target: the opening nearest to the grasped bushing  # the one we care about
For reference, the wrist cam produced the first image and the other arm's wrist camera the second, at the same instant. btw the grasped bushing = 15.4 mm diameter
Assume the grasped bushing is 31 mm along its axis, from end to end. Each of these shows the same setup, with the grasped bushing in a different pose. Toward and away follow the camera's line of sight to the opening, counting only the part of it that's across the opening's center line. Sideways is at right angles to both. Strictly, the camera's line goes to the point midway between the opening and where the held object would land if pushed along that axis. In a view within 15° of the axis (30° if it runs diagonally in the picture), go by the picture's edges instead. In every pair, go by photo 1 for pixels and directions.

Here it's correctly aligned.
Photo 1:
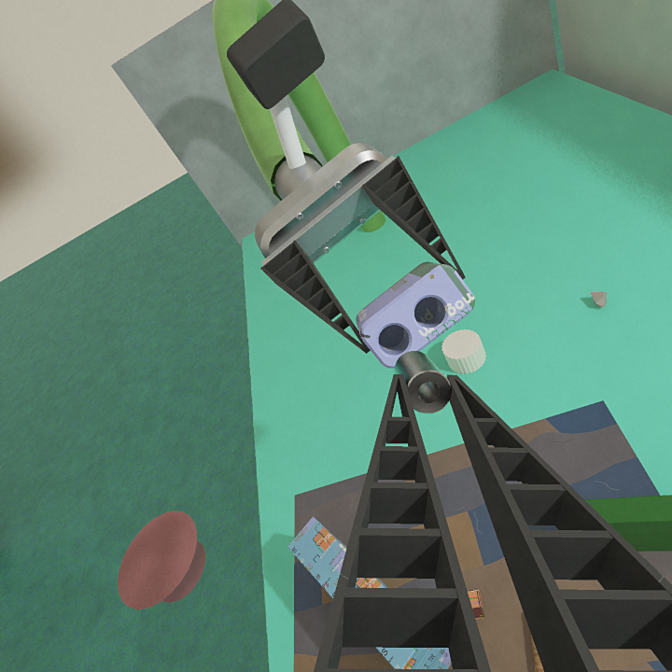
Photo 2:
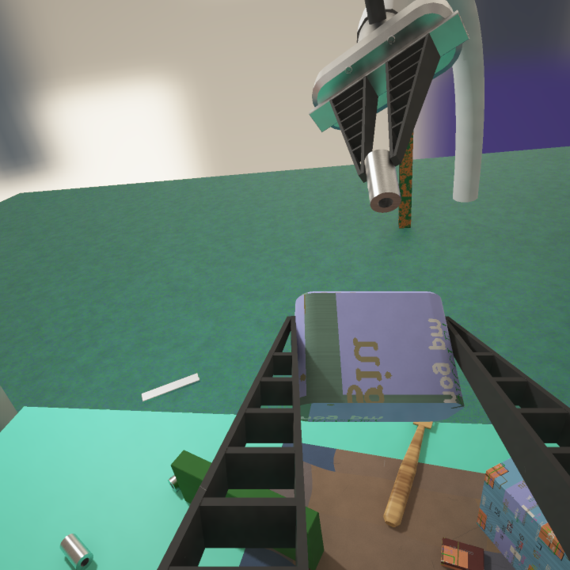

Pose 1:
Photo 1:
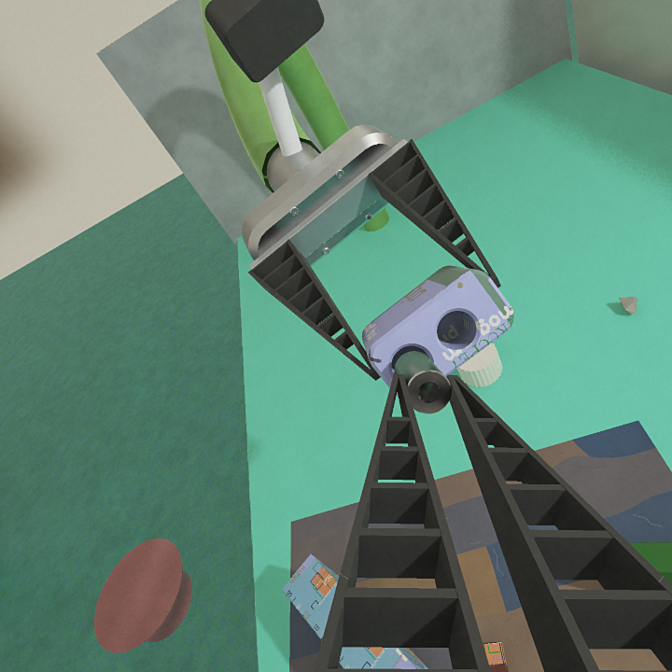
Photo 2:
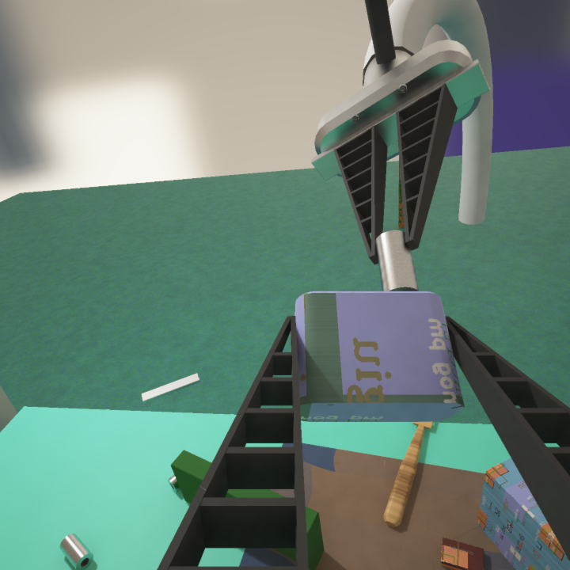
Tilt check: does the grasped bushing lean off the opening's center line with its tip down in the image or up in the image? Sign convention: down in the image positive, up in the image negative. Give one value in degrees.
0
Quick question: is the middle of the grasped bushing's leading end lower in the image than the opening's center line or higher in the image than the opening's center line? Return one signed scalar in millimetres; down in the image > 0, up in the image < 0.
0.1
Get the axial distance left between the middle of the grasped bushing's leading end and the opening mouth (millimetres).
6.4

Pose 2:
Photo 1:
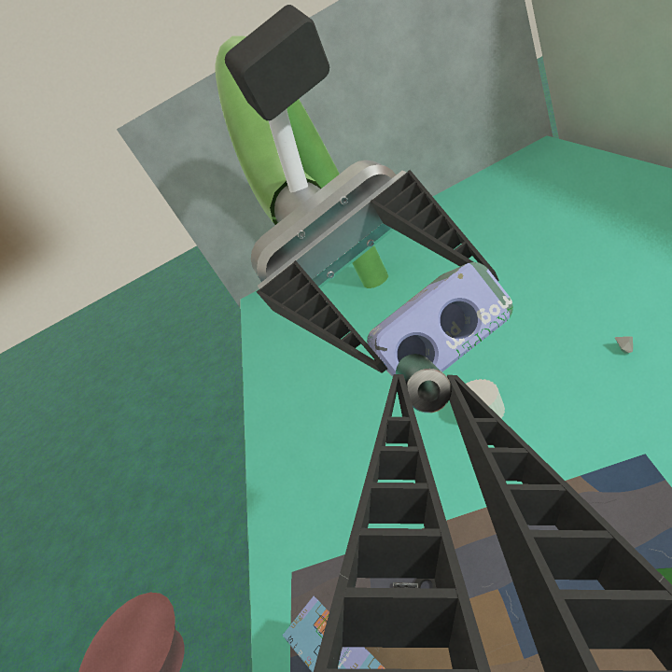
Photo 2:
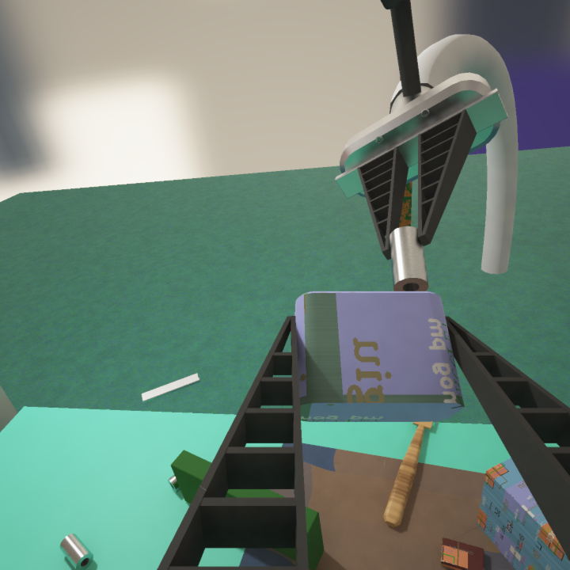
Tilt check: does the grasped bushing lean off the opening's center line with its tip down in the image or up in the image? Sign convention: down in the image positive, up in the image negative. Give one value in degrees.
-6
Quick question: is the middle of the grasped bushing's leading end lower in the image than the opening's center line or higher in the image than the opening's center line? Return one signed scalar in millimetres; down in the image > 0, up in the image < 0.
6.6
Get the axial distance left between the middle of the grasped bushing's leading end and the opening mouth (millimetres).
12.6

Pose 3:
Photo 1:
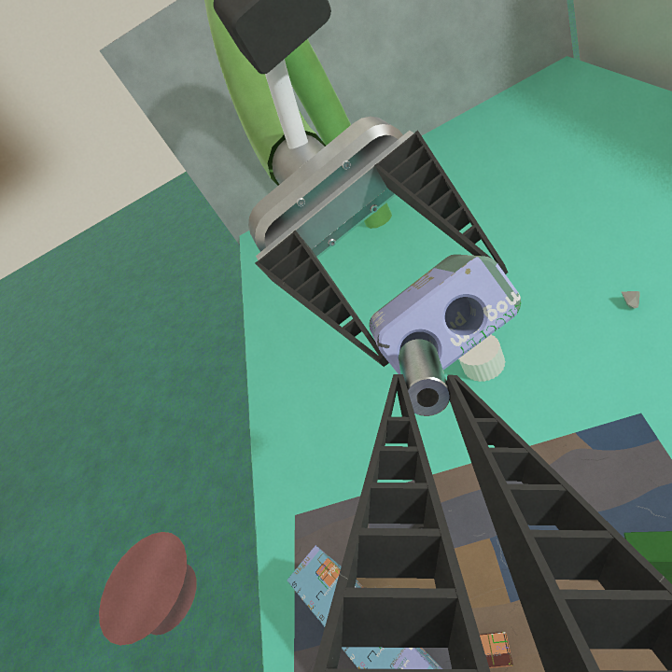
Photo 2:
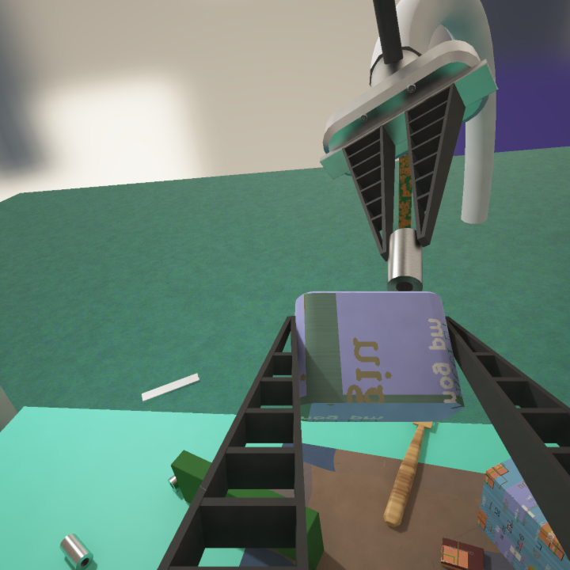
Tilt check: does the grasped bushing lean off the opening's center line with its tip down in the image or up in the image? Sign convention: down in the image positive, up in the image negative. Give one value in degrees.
-14
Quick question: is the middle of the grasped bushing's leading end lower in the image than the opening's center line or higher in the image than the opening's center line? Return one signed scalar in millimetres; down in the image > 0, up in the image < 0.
0.0
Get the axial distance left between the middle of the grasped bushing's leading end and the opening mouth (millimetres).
9.9

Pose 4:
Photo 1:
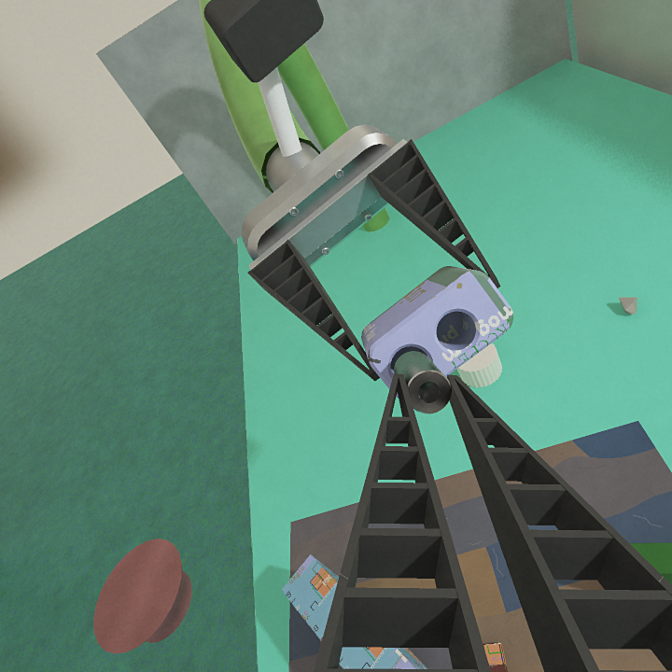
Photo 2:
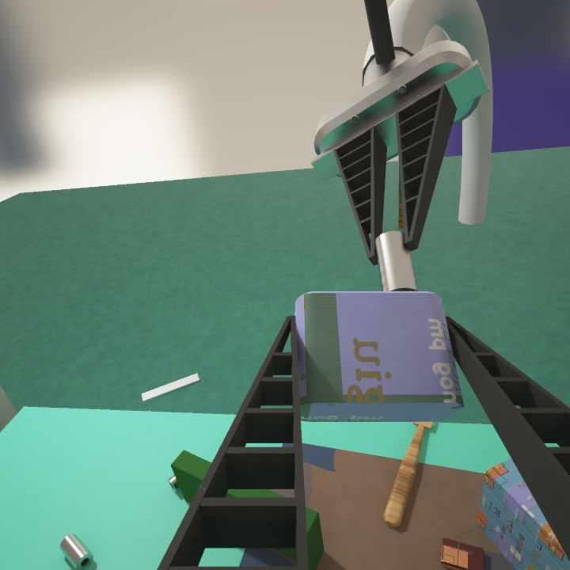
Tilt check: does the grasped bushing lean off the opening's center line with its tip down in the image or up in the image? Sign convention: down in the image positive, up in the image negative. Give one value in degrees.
0
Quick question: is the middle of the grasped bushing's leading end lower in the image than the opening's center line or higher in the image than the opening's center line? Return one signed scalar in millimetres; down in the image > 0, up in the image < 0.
-0.1
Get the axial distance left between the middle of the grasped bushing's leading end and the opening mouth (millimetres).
6.0

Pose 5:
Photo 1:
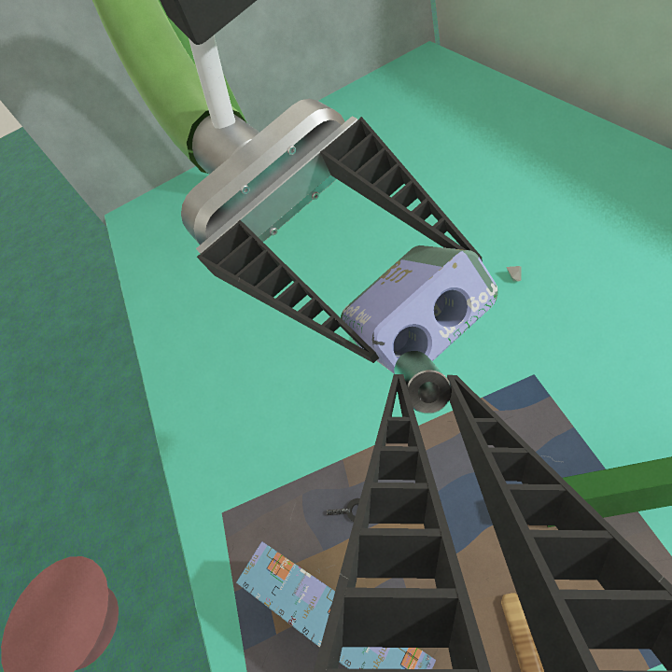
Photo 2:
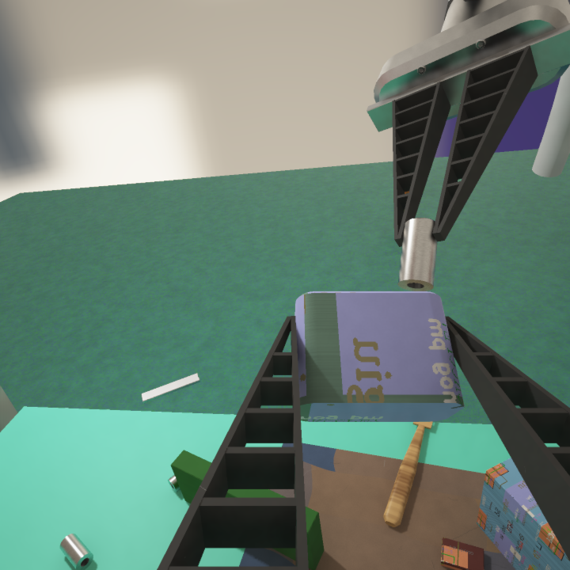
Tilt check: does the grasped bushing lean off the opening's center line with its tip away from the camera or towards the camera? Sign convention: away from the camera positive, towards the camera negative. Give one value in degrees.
15
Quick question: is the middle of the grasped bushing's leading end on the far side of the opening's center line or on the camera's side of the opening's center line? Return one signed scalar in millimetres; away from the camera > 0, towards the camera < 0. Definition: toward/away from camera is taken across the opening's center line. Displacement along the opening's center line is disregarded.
-1.0
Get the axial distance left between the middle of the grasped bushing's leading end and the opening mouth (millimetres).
12.5
